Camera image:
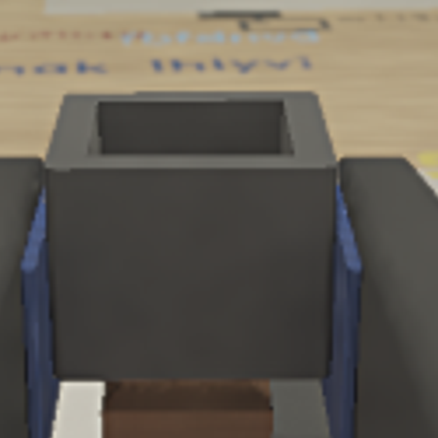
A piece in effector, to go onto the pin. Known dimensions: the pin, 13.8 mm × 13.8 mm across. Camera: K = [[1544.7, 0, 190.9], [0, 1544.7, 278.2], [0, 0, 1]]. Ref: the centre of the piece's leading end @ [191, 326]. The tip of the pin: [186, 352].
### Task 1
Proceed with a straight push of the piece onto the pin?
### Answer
Yes. It's lined up and straight, so slide it straight on.
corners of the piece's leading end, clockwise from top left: [71, 278], [312, 277], [332, 381], [51, 383]
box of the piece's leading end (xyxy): [51, 277, 332, 383]
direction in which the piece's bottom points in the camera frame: [0.01, 0.93, 0.37]
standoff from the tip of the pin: 2.5 mm
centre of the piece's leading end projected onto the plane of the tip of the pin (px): [191, 353]
